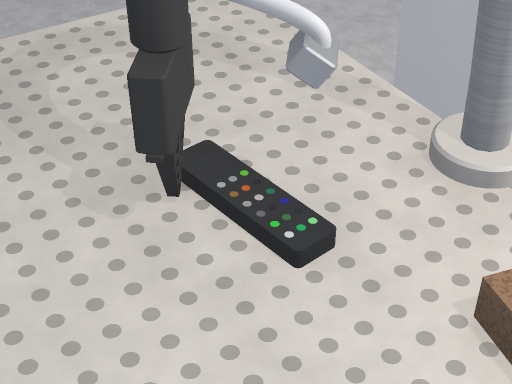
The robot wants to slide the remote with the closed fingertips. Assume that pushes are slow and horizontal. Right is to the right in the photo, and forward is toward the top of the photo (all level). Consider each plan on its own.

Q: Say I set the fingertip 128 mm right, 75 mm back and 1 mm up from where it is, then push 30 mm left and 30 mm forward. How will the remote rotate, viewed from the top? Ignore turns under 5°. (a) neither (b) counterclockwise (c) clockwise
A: a

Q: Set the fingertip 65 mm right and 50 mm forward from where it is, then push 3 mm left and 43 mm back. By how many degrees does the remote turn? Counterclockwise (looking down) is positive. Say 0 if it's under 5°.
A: 10

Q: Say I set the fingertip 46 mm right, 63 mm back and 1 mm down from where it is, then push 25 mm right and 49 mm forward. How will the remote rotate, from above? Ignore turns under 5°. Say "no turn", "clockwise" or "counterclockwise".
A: counterclockwise

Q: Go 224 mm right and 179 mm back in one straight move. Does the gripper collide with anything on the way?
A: Yes.

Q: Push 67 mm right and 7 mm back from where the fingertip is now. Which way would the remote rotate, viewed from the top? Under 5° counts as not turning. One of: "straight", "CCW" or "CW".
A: CW

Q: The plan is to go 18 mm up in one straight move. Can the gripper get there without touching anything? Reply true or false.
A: true
